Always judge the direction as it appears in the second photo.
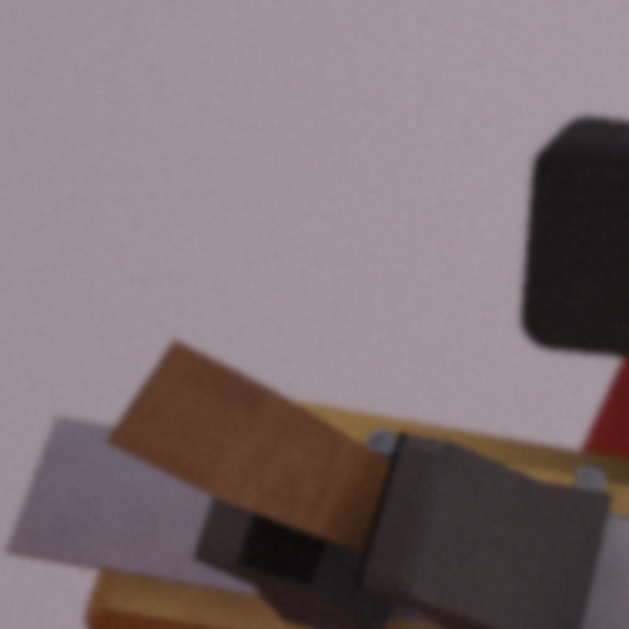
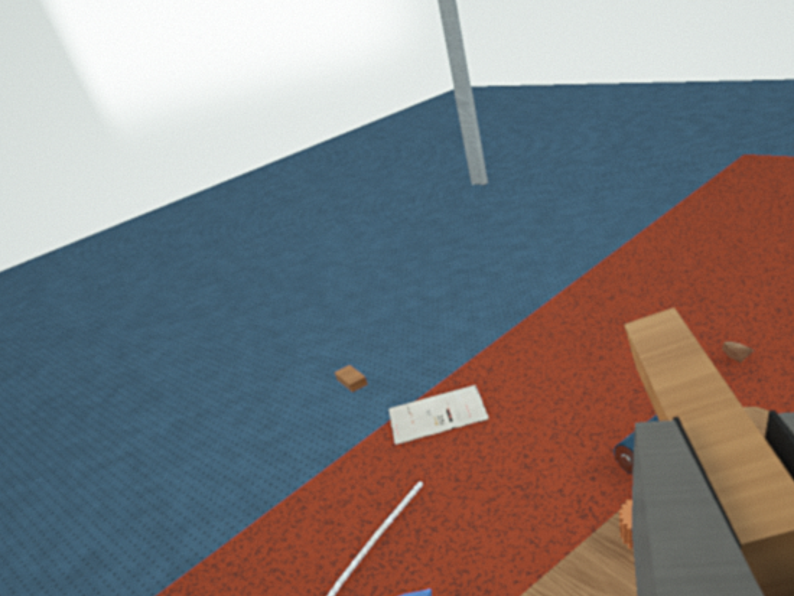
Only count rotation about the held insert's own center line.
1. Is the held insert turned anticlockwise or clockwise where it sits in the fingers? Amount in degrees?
Anticlockwise, 16°
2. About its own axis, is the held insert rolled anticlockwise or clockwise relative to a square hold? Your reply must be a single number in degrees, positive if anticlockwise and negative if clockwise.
16
